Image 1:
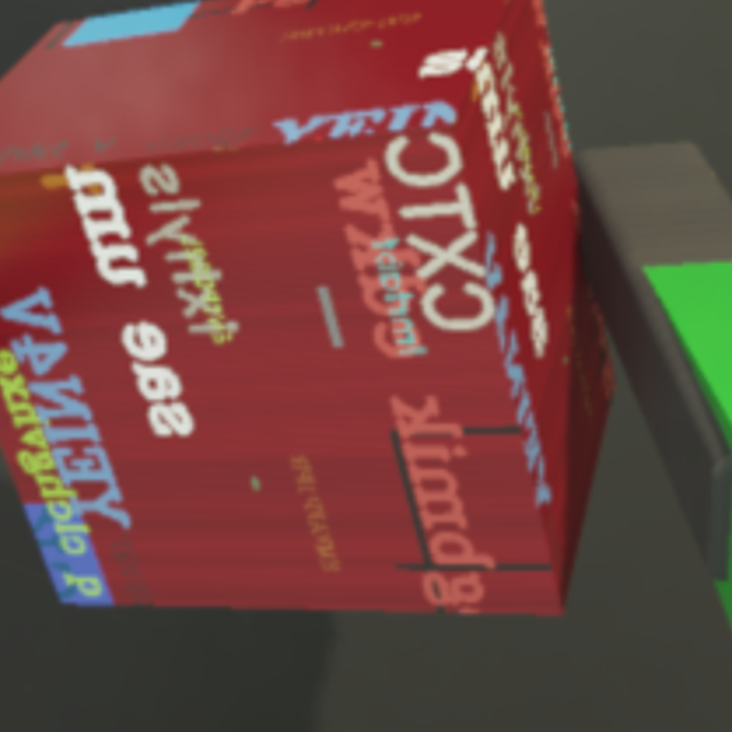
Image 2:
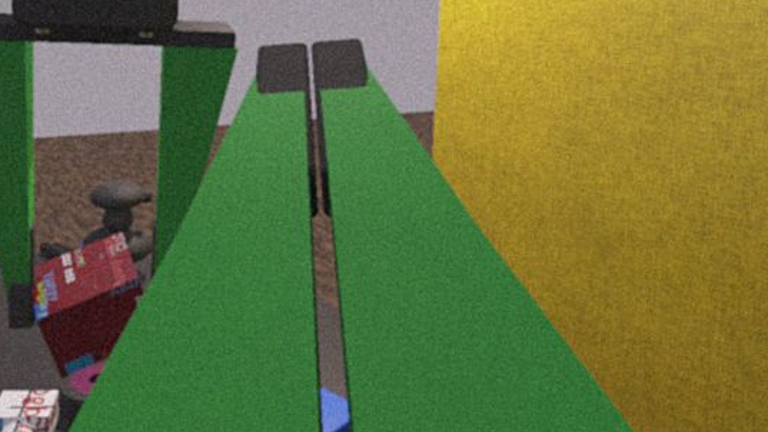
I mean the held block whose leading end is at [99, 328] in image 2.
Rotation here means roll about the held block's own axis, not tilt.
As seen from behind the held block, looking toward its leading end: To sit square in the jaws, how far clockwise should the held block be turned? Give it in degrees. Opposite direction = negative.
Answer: -19
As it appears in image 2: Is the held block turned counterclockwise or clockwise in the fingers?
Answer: counterclockwise
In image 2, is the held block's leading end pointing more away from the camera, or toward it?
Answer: toward
